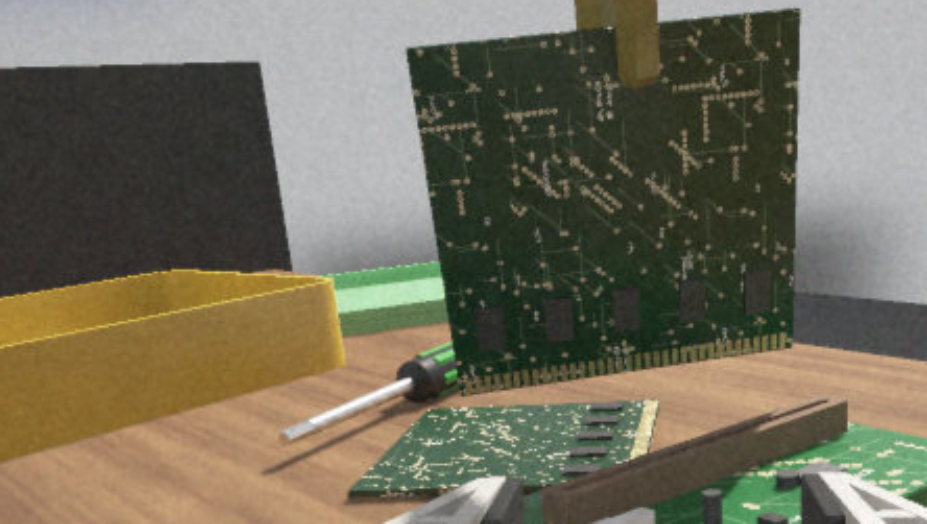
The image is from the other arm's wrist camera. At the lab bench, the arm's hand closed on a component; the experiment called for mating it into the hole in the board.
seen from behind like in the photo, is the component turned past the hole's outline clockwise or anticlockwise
clockwise

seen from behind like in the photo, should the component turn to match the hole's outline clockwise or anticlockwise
anticlockwise

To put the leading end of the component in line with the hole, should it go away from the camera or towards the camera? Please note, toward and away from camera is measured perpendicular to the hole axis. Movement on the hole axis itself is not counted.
Towards

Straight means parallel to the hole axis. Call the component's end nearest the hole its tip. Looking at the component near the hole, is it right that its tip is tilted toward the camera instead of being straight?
No

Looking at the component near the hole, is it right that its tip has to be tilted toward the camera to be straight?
Yes

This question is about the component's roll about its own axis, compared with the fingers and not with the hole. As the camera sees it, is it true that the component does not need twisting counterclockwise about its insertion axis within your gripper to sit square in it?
No
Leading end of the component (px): [629, 370]
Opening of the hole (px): [709, 440]
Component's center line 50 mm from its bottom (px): [614, 135]
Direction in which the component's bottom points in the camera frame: [0.06, 0.85, 0.52]
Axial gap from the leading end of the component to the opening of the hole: 0.95 cm
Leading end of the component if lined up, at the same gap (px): [707, 393]
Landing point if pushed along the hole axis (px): [632, 413]
